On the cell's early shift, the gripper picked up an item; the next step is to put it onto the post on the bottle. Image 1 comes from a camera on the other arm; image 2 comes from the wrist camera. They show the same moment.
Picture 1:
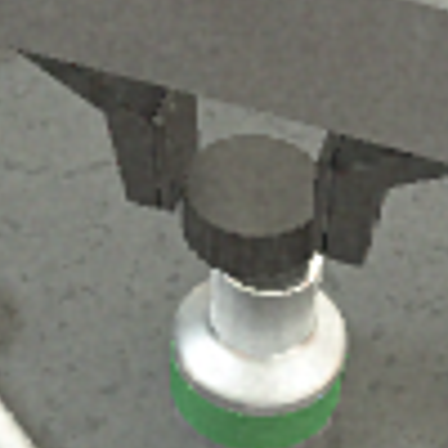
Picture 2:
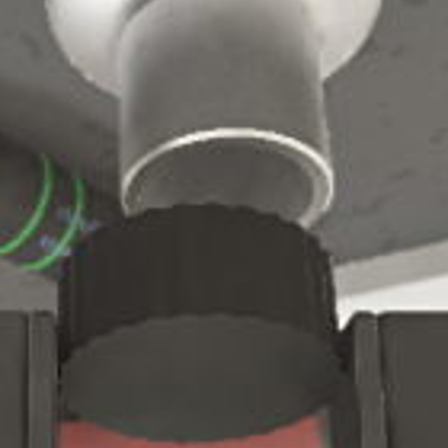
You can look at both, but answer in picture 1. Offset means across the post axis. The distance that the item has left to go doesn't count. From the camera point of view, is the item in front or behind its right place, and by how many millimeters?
In front, 1 mm
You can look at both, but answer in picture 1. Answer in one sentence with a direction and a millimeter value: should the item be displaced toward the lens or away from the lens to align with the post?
It should be displaced 1 mm away from the lens.
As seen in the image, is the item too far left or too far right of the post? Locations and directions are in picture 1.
Too far left
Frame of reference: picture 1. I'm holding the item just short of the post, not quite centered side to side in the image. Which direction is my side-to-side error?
Leftward.
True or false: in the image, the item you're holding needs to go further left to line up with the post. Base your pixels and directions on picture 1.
False
